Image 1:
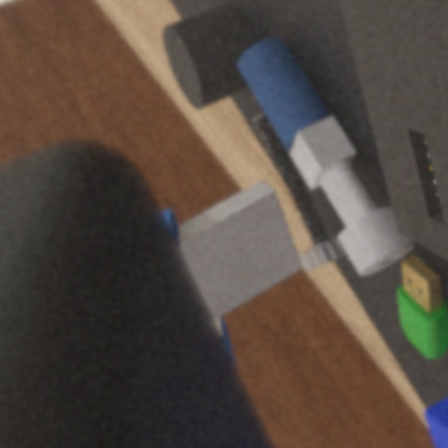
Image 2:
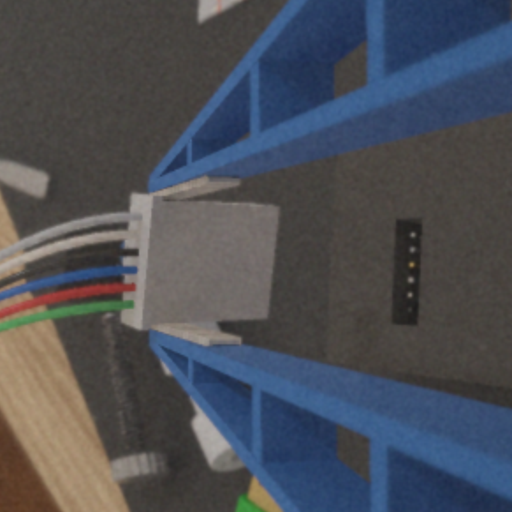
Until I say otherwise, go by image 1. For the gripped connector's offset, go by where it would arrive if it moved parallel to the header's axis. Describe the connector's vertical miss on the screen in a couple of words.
Too far up

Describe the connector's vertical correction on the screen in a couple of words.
Move it down

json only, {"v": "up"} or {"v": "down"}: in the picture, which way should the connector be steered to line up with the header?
{"v": "down"}

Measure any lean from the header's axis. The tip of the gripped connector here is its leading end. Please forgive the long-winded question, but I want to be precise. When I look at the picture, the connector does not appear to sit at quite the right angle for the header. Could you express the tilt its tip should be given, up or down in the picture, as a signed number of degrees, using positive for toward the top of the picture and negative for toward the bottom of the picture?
-5°

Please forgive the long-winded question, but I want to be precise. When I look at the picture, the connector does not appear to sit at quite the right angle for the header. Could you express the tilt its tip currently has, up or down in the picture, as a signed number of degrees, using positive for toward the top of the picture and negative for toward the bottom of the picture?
+5°

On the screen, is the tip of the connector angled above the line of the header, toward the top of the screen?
Yes

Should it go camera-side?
Yes.

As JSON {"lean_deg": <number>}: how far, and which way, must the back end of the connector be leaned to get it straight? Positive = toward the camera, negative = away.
{"lean_deg": 3}
